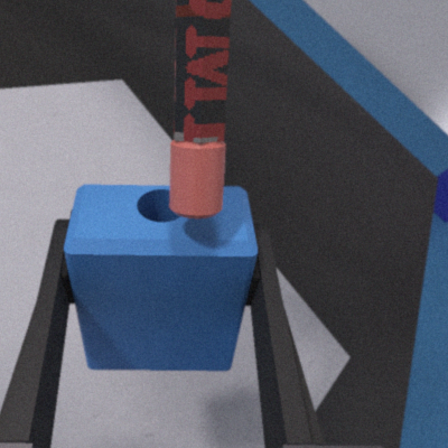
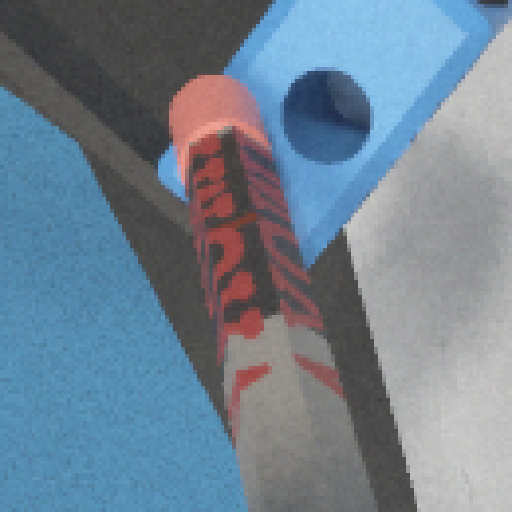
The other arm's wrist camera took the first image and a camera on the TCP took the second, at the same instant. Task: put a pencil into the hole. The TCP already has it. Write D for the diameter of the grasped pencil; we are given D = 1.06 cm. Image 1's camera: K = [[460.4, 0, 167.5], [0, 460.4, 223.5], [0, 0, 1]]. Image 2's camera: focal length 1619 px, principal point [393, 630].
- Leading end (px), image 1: [195, 211]
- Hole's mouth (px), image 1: [161, 205]
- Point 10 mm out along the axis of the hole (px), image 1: [162, 169]
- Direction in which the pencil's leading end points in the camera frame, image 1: [-0.01, 0.94, 0.33]
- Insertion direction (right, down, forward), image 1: [-0.02, 0.72, 0.69]
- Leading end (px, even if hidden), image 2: [213, 114]
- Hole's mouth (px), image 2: [326, 116]
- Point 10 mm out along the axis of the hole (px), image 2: [310, 130]
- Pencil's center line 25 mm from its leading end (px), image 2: [237, 211]
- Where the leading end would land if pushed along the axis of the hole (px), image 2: [228, 105]
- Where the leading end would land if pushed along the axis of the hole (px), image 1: [193, 237]
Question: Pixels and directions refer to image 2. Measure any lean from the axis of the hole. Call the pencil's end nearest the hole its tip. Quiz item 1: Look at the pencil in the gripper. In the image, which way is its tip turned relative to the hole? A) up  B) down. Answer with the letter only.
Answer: A
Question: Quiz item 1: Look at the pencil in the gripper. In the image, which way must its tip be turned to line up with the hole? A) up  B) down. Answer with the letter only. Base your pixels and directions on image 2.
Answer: B
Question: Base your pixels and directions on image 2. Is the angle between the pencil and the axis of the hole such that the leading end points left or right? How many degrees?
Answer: 19.1° left
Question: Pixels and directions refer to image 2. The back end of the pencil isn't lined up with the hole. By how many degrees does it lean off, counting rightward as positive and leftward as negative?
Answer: +19.1°
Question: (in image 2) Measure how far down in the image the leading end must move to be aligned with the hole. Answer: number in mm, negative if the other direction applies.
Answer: 1.0
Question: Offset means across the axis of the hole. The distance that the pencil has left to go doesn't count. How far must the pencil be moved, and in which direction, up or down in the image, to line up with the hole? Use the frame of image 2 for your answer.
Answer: 1.0 mm down
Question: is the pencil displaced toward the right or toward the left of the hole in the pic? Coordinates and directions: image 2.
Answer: toward the left
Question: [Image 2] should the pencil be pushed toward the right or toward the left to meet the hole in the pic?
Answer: toward the right
